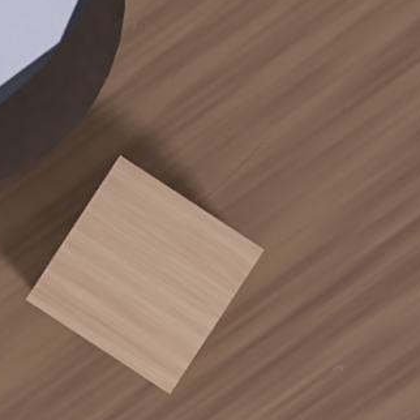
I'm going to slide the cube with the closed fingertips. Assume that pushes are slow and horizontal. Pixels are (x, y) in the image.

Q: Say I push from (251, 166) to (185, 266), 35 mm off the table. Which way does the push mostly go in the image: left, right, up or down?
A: down

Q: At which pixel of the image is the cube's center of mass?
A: (144, 275)

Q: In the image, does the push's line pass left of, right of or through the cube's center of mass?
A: Right of it

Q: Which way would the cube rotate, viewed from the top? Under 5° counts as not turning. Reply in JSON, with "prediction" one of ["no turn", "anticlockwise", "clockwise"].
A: {"prediction": "clockwise"}
